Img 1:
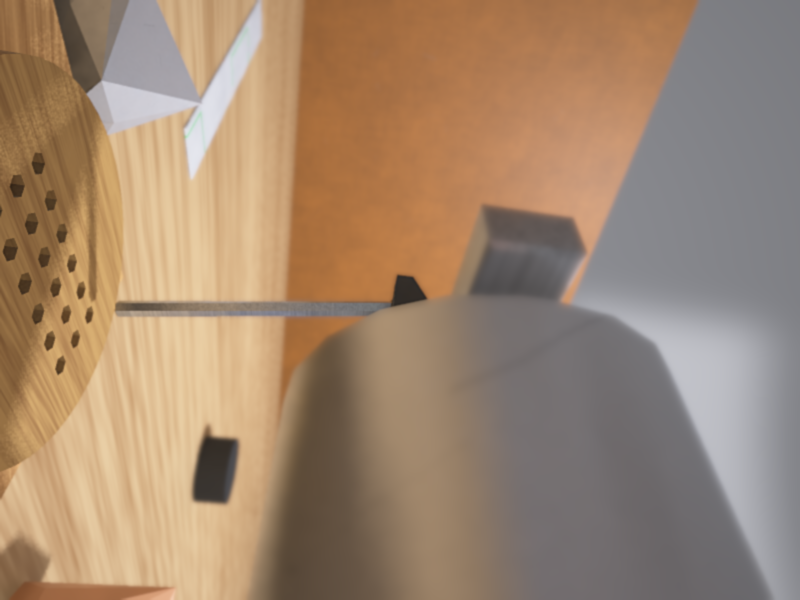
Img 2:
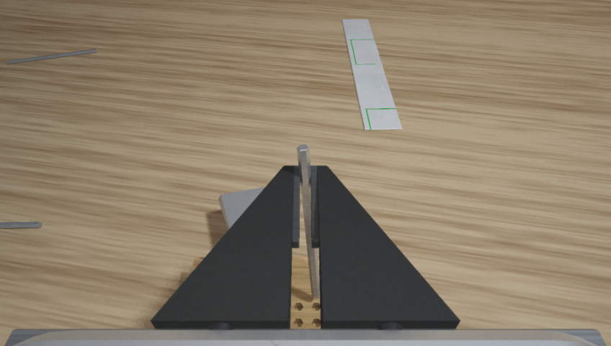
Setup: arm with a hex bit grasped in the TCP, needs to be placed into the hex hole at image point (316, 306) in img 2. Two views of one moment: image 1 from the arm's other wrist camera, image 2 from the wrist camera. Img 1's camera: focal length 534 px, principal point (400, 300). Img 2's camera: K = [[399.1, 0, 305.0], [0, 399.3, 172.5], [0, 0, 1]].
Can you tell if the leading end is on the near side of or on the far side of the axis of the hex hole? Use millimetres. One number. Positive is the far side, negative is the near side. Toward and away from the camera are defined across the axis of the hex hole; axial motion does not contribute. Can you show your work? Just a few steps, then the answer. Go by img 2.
Img 2: leading end at (316, 295), hex hole at (316, 306)
Img 1: leading end at (117, 308), hex hole at (89, 315)
Let g be the gap along the axis, d the offset away from img 2's camera, and s the offset to the right in img 2
s ≈ -0.3 mm
In img 2 it looks 4.7 mm out along the axis: 0.45 g + 0.89 d = 4.7
In img 1 it looks 5.3 mm out along the axis: 0.92 g + 0.27 d + 0.28 s = 5.3
Solving: g = 5.1 mm, d = 2.7 mm
Answer: 2.7
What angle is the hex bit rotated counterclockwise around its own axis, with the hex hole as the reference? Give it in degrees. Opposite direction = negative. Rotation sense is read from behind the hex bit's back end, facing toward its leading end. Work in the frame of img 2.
0
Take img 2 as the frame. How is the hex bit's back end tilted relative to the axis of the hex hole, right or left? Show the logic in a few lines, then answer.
Leading end at (316, 295)
50 mm back along its center line: (308, 212)
If it were straight, that would be at (318, 223)
The difference has a component of 10.6 px left
At about 2.86 px/mm, that's 10.6 / 2.86 = 3.7 mm
Its back end leans asin(3.7 / 50) = 4° that way, so its leading end points right
Answer: left
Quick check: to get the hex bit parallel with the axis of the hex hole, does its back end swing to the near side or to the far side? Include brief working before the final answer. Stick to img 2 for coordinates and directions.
If it were straight, the hex bit would be seen about 28° from end-on
It's seen about 34° from end-on
Its back end leans 34 - 28 = 6° to the far side, so its leading end points to the near side
Answer: near side
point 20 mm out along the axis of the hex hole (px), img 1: (181, 325)
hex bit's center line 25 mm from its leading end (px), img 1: (230, 308)
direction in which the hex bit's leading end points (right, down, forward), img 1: [-0.99, 0.00, -0.14]
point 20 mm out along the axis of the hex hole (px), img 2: (317, 283)
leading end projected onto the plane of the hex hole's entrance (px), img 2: (315, 301)
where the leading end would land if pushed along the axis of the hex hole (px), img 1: (94, 306)
